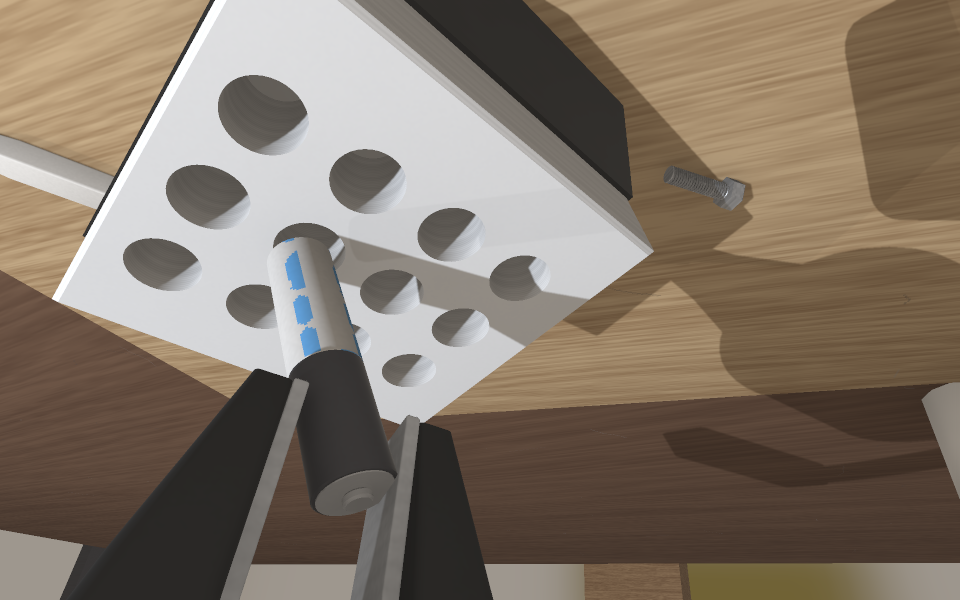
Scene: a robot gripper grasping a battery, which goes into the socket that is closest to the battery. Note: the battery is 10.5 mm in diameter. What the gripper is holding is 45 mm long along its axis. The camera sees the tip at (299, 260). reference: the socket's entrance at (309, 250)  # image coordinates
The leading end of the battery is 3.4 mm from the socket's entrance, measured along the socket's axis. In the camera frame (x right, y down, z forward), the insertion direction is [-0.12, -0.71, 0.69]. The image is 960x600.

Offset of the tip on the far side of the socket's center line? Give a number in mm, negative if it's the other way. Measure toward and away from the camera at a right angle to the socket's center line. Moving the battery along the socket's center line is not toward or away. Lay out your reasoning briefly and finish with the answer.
Tip at (299, 260), socket at (309, 250)
Gap along the axis ≈ 3.4 mm
Pushed straight in, it lands at (301, 247)
Its miss has a component of 1.6 px to the near side
Scale that way ≈ 4.34 px/mm
Offset = 1.6 / 4.34 = 0.4 mm
=> -0.4

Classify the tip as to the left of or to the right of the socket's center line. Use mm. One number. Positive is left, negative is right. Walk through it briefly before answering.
Tip at (299, 260), socket at (309, 250)
Gap along the axis ≈ 3.4 mm
Pushed straight in, it lands at (301, 247)
Its miss has a component of 8.7 px left
Scale that way ≈ 6.04 px/mm
Offset = 8.7 / 6.04 = 1.4 mm
=> 1.4

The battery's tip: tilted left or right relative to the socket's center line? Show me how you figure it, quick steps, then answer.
Tip at (299, 260)
30 mm back along its center line: (333, 400)
If it were straight, that would be at (274, 410)
The difference has a component of 57.0 px right
At about 7.84 px/mm, that's 57.0 / 7.84 = 7.3 mm
Its back end leans asin(7.3 / 30) = 14° that way, so its tip points left
=> Left

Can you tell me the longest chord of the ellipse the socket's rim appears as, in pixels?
73

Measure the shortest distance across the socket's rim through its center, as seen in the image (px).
53

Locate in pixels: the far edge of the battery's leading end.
(296, 283)

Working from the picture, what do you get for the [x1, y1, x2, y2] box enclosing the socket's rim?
[273, 222, 345, 276]

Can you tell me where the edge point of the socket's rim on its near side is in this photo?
(314, 223)

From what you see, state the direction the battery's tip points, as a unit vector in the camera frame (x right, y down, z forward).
[-0.37, -0.68, 0.64]
